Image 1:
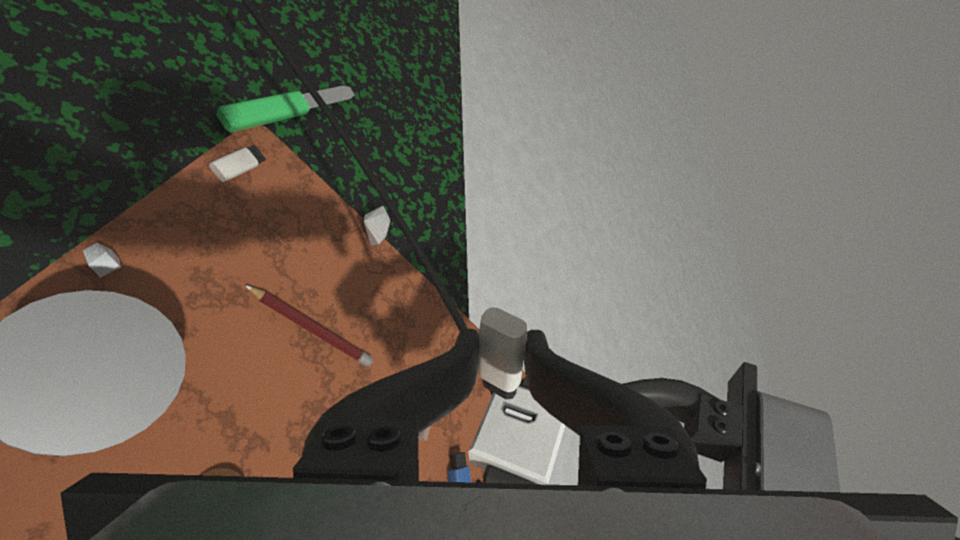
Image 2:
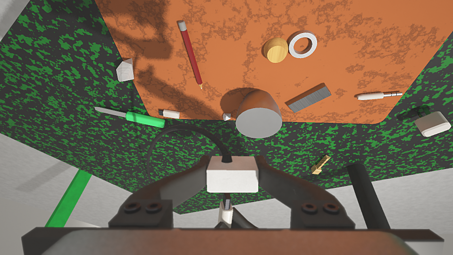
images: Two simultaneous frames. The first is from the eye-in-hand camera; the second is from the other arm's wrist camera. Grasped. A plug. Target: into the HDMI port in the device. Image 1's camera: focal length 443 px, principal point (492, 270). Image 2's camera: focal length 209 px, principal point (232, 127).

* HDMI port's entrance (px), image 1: (518, 413)
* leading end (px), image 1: (497, 389)
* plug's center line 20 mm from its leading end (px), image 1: (500, 358)
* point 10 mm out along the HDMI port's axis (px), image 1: (519, 402)
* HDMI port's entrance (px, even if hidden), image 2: (227, 181)
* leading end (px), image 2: (227, 195)
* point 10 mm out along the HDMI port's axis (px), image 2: (227, 194)
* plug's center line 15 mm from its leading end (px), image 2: (225, 212)
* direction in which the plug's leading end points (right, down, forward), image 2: [0.12, -0.98, -0.14]
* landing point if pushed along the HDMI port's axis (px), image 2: (227, 177)
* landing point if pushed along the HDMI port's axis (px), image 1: (498, 406)

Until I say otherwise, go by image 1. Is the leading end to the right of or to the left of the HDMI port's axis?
left

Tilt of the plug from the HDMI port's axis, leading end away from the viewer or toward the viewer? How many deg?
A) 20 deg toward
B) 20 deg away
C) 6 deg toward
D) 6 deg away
C

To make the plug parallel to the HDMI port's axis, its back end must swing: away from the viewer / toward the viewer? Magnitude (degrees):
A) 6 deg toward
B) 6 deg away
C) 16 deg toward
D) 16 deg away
A

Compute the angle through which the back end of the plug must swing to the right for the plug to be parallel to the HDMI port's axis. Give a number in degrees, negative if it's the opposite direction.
-3

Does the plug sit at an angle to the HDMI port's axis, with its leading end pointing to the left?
yes

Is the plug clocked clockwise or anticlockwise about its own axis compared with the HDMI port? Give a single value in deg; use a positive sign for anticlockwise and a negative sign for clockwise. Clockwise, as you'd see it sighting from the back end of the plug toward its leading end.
-11

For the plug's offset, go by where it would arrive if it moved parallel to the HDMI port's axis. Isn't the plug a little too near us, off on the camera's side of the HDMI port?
No

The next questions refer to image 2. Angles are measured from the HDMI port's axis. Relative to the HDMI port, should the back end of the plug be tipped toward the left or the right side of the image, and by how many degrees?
Toward the right side, 7 degrees

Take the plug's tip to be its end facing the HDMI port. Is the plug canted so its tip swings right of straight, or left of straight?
Right
